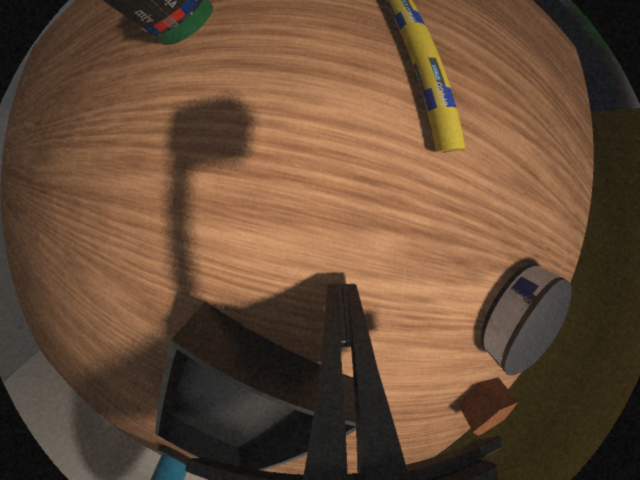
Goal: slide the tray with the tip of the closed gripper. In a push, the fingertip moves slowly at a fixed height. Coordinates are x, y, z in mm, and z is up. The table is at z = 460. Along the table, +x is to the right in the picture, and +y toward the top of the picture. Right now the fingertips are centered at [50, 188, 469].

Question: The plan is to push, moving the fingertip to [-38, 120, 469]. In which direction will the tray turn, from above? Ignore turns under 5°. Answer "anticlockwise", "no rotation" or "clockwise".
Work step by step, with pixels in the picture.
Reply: The push goes from [341, 287] to [209, 367].
In the picture, it goes mostly left.
The center of mass is at [229, 418].
The push's line passes above the center of mass.
Pushing left, above the center of mass, turns it counterclockwise.
Answer: anticlockwise
